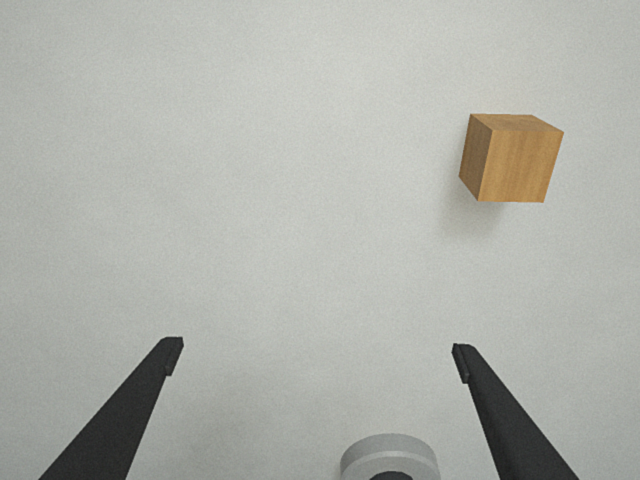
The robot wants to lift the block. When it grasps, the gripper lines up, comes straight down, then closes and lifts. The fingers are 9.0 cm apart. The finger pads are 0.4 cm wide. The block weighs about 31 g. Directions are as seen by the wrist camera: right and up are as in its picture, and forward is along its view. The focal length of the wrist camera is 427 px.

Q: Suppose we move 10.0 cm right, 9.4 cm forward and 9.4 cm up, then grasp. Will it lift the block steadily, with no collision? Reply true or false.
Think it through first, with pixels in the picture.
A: Open fingertips: [416, 132] and [578, 136]
Their height above the table: 1.2 cm
Way in: clear.
The fingers overlap it by 2.6 cm from their tips.
Width at the pads: 3.4 cm
Once gripped, the pads press on it head-on.
Weight: about 31 g
Center of mass: [505, 156], 1.0 cm horizontally from the middle of where it's gripped
The pads can hold that.
Answer: true

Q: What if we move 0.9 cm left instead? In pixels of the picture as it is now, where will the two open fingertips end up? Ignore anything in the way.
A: [157, 340] and [426, 347]

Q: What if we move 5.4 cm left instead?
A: [23, 340] and [291, 347]

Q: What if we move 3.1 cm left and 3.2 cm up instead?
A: [92, 245] and [360, 252]

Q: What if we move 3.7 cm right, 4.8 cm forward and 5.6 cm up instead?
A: [299, 190] and [500, 195]

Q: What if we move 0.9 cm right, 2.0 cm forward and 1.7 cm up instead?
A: [225, 282] and [460, 288]

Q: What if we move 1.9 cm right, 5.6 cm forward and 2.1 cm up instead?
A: [263, 266] and [456, 271]

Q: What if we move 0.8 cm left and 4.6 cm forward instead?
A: [198, 316] and [401, 321]

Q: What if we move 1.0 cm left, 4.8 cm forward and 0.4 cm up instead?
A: [196, 306] and [397, 311]
